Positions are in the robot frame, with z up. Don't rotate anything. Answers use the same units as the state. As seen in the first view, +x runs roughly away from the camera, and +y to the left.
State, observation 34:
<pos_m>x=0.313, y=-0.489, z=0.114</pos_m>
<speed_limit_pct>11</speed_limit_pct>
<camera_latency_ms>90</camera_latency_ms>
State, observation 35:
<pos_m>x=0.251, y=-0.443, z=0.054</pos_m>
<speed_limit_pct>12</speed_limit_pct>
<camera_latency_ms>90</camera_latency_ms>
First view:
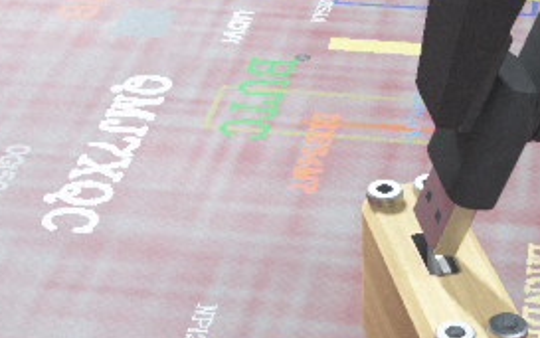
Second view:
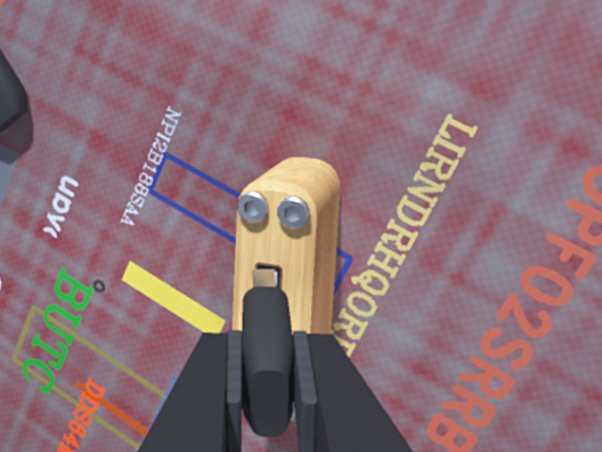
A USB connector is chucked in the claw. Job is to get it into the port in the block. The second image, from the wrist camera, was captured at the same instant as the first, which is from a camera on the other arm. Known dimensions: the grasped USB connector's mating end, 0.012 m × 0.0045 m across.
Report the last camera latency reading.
90 ms
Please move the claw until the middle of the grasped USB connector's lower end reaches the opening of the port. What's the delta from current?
x=-0.001, y=0.000, z=-0.003
